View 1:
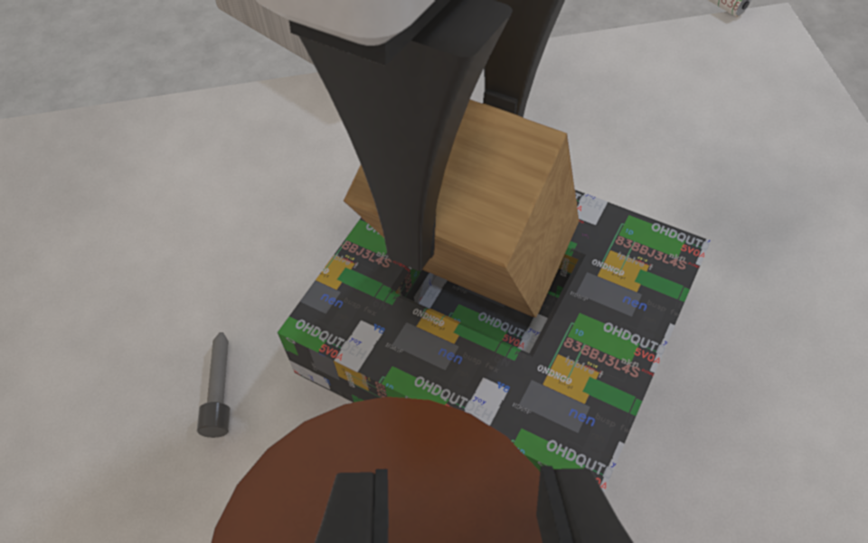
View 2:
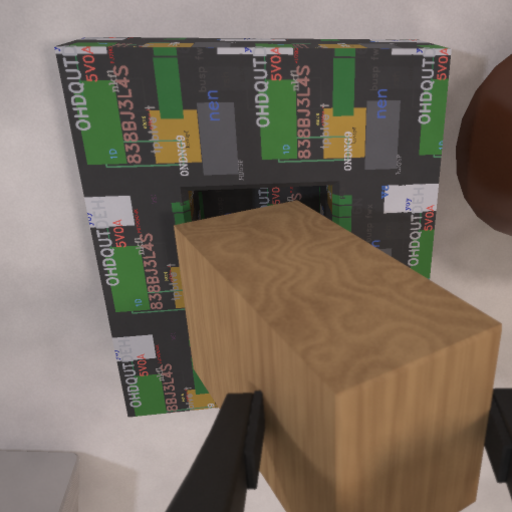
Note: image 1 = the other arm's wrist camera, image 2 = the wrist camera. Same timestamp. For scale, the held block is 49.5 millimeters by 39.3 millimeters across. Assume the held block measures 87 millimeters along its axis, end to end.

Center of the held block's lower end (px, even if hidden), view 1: (496, 244)
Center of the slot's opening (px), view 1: (487, 273)
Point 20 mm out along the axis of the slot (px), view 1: (488, 242)
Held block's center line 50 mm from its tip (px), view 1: (474, 206)
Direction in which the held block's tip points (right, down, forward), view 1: [0.22, 0.21, 0.95]
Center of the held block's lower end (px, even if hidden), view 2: (244, 283)
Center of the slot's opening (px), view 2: (266, 268)
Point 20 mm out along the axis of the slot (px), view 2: (269, 298)
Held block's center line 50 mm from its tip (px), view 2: (325, 364)
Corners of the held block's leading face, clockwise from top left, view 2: (176, 226), (293, 202), (298, 329), (194, 364)
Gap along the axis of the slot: 9.3 mm
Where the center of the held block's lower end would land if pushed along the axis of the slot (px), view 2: (243, 270)
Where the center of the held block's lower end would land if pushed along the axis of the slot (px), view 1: (495, 258)
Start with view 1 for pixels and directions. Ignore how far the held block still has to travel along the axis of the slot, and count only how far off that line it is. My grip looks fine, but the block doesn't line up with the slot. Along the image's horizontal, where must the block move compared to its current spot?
To the left of it.
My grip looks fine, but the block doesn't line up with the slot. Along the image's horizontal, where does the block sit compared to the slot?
To the right of it.
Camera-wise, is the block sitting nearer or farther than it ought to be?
farther
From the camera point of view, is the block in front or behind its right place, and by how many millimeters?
Behind, 6.8 mm
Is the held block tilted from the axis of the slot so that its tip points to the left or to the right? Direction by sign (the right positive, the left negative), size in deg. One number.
+8.8
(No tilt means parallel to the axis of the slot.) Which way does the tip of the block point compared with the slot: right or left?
Right
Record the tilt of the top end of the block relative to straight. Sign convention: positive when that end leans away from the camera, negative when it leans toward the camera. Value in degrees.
-21.5°
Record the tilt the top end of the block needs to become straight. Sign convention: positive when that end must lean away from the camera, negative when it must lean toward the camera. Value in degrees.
21.5°
